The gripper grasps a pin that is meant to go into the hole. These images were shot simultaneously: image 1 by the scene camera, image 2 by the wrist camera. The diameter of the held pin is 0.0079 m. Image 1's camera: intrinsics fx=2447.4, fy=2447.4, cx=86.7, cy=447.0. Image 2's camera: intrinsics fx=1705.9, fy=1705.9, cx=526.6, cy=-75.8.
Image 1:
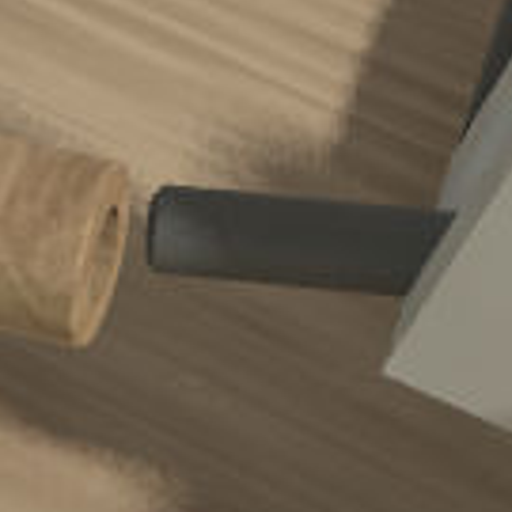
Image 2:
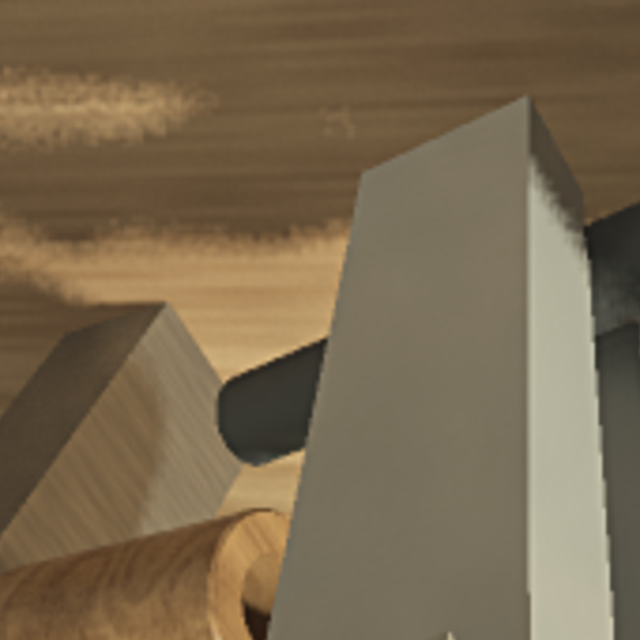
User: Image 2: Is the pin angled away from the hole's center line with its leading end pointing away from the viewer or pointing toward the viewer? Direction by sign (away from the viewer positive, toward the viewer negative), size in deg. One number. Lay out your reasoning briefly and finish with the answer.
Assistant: If it were straight, the pin would be seen about 52° from end-on
It's seen about 46° from end-on
Its tail end leans 52 - 46 = 6° toward the viewer, so its leading end points away from the viewer
So: 6

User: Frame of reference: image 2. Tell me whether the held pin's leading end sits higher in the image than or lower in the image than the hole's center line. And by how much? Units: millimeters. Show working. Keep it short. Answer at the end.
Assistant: Leading end at (243,422), hole at (273,603)
Gap along the axis ≈ 0.6 mm
Pushed straight in, it lands at (238,424)
Its miss has a component of 183.3 px toward the top of the picture
Scale that way ≈ 12.23 px/mm
Offset = 183.3 / 12.23 = 15.0 mm
So: 15.0 mm higher
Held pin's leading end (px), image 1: (151,227)
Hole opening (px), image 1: (104,255)
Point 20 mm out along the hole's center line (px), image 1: (340,308)
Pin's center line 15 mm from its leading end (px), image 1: (320,244)
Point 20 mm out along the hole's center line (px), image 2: (471,560)
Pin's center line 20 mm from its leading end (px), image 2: (414,352)
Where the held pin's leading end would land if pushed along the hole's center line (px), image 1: (144,226)
